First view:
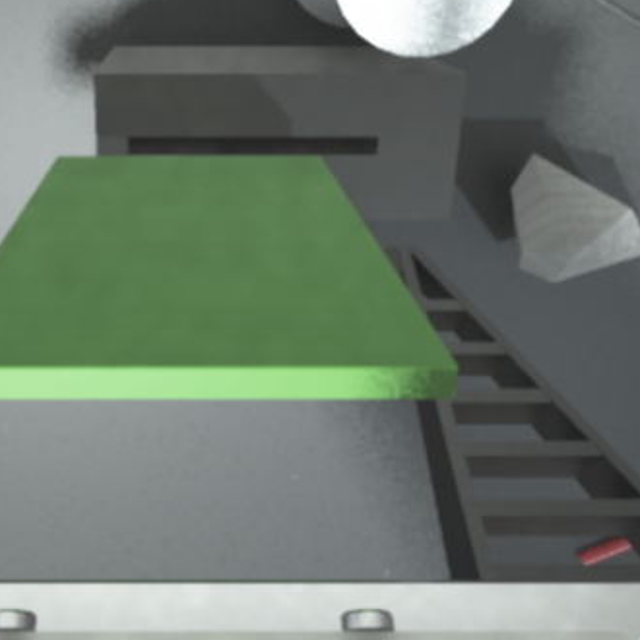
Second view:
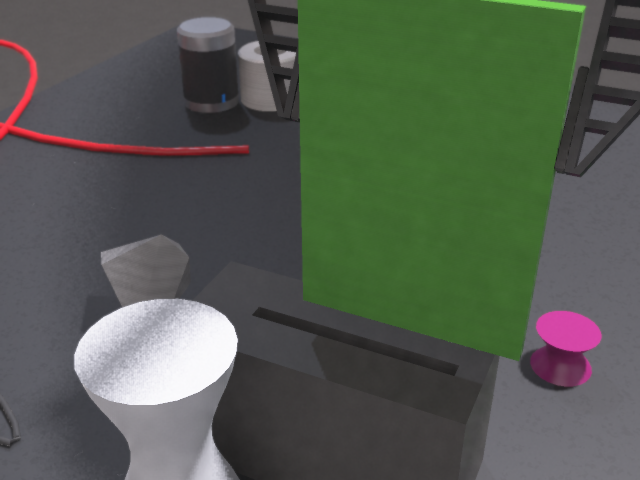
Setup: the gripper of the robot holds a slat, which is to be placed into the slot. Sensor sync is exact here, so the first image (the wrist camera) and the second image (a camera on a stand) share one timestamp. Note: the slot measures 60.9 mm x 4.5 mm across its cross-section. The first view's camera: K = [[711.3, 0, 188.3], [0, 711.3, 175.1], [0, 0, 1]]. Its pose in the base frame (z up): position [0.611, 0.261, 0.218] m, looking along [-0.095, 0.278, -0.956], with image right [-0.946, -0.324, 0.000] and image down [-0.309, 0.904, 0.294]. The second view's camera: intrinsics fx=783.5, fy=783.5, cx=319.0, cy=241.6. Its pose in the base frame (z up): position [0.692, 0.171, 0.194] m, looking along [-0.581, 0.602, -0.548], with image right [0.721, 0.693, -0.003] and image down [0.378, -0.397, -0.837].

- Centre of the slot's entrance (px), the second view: (351, 339)
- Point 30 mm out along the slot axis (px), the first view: (265, 183)
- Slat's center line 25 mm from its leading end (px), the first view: (188, 199)
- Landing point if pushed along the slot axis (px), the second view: (406, 350)
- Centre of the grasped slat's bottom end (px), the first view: (188, 164)
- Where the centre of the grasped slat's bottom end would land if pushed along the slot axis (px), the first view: (188, 154)
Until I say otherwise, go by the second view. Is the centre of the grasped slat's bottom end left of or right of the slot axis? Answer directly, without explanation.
Right
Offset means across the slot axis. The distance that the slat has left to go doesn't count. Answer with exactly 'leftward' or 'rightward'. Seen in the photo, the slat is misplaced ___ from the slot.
rightward
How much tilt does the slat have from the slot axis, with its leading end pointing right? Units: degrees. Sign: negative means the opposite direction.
0.0
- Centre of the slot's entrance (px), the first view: (252, 145)
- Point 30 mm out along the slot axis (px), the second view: (353, 250)
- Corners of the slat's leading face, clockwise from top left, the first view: (57, 156), (319, 156), (318, 173), (58, 173)
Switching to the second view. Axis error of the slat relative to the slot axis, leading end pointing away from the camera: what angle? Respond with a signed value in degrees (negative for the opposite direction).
0.0
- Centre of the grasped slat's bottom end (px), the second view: (408, 325)
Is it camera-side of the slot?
Yes.
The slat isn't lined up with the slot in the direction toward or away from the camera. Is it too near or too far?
Too near
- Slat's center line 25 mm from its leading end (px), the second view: (413, 247)
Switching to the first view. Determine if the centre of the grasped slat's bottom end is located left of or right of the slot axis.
Left
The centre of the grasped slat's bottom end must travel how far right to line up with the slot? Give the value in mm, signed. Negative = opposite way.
15.6
